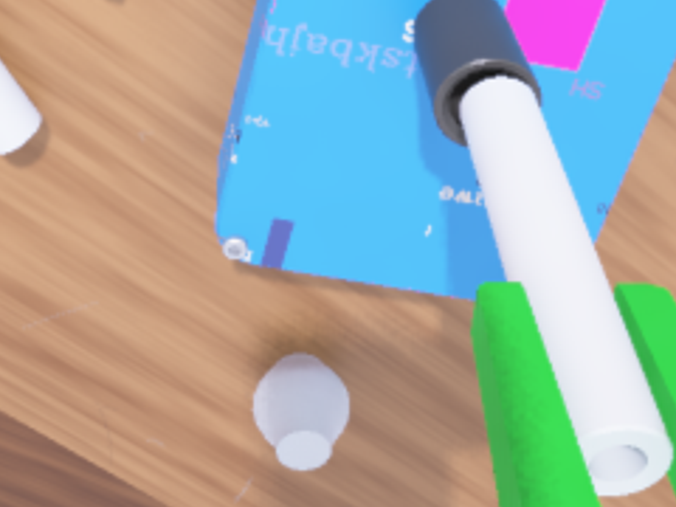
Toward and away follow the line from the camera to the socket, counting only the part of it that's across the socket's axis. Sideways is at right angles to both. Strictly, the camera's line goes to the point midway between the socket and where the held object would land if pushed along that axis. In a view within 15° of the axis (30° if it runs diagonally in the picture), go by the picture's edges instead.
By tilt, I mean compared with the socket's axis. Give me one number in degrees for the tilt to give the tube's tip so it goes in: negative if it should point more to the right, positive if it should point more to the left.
+1.7°
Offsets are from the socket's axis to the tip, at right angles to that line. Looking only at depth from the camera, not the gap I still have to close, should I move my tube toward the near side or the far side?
Toward the far side.
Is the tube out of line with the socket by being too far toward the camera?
Yes
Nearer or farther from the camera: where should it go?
farther
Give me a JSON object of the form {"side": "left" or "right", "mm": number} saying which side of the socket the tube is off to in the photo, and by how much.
{"side": "right", "mm": 1.4}
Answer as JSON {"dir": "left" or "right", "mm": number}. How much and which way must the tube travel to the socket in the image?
{"dir": "left", "mm": 1.4}
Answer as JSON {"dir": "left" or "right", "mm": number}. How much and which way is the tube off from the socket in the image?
{"dir": "right", "mm": 1.4}
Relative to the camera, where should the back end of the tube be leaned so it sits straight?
Toward the camera
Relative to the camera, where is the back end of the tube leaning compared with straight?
Away from the camera
